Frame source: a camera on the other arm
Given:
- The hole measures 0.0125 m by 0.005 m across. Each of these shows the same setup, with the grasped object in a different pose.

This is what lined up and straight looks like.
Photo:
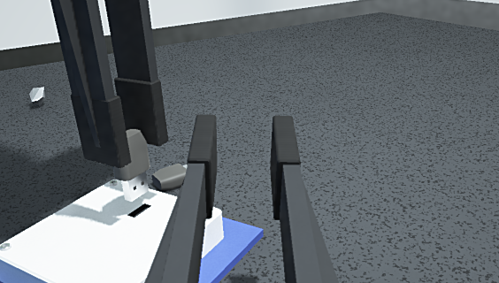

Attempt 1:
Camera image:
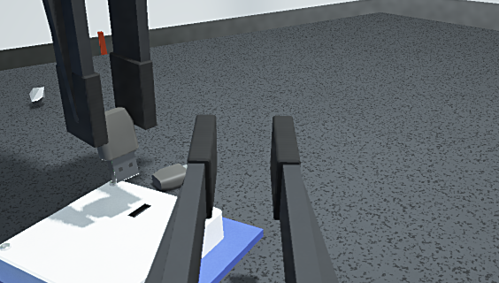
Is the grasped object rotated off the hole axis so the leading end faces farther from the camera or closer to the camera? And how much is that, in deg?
Closer, 4 degrees

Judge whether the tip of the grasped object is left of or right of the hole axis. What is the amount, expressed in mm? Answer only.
Left, 4 mm

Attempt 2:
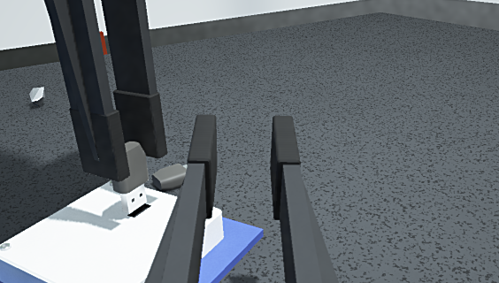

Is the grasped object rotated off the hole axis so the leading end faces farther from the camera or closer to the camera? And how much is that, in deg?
Farther, 2 degrees

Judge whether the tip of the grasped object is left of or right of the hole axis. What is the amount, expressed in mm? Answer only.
Left, 2 mm

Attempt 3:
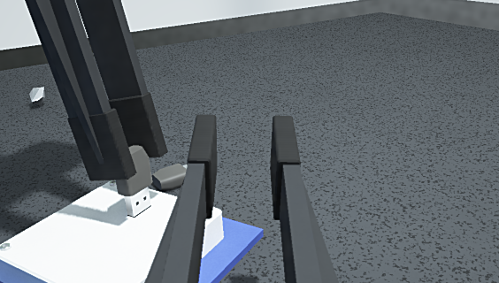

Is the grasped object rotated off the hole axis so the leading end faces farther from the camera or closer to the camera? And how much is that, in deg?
0 degrees

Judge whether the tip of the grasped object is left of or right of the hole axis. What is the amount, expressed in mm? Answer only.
0 mm
